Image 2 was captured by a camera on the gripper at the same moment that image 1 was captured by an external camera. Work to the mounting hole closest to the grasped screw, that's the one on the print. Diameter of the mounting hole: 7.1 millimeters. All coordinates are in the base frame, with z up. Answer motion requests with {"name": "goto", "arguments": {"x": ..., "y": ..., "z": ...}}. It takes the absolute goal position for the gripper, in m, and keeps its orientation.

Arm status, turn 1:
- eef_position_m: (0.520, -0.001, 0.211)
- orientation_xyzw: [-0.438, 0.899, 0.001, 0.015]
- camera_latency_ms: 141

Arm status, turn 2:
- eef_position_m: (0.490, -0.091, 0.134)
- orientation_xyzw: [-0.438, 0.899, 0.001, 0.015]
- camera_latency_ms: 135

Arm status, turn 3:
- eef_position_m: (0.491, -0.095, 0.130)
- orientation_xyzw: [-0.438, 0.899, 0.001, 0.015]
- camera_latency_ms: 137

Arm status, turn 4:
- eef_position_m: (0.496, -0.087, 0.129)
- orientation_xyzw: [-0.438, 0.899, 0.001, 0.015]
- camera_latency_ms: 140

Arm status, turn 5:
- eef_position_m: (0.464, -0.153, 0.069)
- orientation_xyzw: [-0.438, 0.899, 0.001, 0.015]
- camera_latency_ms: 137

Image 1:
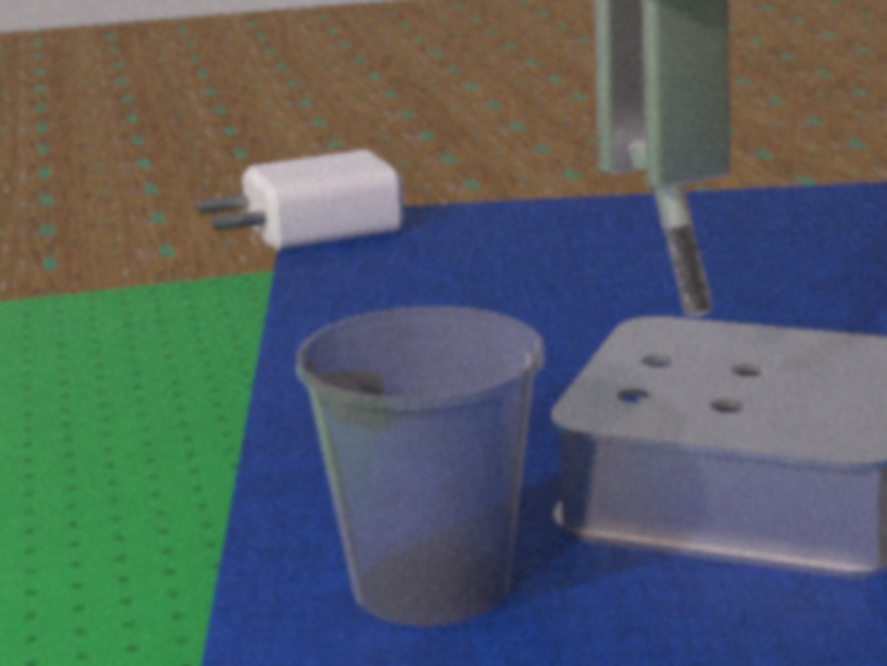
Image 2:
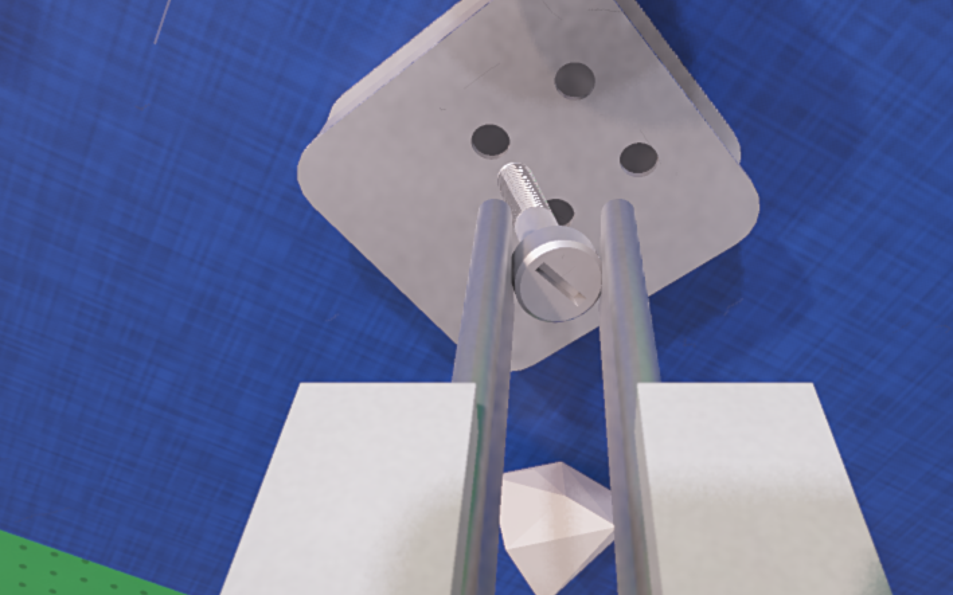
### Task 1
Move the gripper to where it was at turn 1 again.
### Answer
{"name": "goto", "arguments": {"x": 0.520, "y": -0.001, "z": 0.211}}
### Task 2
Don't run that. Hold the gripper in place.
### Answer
{"name": "goto", "arguments": {"x": 0.464, "y": -0.153, "z": 0.069}}
